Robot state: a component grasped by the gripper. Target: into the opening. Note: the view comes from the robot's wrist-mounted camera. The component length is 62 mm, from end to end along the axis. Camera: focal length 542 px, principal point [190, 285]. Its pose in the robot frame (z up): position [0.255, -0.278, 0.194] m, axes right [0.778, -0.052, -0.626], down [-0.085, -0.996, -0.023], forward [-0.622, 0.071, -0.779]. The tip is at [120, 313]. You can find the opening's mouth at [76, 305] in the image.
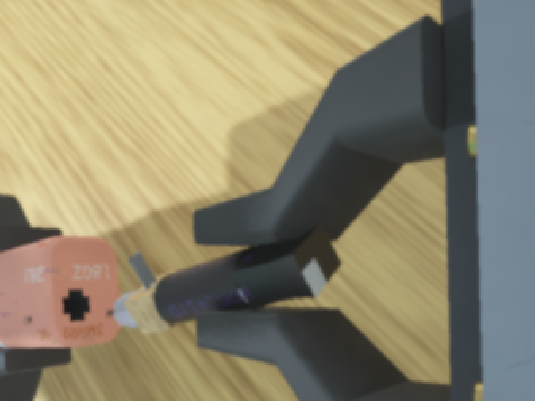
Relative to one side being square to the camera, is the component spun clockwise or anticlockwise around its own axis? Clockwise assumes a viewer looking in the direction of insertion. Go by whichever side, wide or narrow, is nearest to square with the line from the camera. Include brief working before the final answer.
Across its tip, its midline runs from [115, 305] to [125, 320]
Square to the camera, that would run from [118, 304] to [123, 322]
So it's rolled about 21° anticlockwise
So: Anticlockwise

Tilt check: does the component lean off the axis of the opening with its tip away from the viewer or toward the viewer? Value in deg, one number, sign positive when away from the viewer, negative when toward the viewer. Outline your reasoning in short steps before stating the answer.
Tip at [120, 313]
50 mm back along its center line: [266, 273]
If it were straight, that would be at [273, 300]
The difference has a component of 3.2 px toward the viewer
At about 3.14 px/mm, that's 3.2 / 3.14 = 1.0 mm
Its rear end leans asin(1.0 / 50) = 1° that way, so its tip points away from the viewer
So: 1

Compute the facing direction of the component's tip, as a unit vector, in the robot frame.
[-0.98, -0.11, -0.15]

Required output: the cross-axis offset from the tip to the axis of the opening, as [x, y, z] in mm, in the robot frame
[-0.1, 3.3, 1.1]

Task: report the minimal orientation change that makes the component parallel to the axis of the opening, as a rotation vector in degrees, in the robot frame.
[1, 2, -6]

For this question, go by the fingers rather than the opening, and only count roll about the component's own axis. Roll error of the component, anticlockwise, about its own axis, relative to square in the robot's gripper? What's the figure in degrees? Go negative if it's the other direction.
30

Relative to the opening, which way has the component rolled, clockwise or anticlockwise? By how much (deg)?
Anticlockwise, 30°

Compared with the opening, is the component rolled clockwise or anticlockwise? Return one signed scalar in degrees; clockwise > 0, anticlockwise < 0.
-30
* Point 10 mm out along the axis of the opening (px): [96, 302]
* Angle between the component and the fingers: 11°
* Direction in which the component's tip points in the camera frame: [-0.66, 0.19, 0.72]
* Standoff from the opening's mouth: 19.3 mm
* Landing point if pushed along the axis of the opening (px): [80, 316]
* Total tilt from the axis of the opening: 6°
